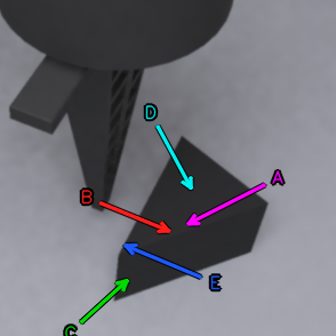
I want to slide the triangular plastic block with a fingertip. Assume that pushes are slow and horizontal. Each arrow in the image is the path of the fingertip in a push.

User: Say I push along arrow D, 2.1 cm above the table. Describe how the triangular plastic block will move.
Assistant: It slides, and turns clockwise by about 25° (seen from above).
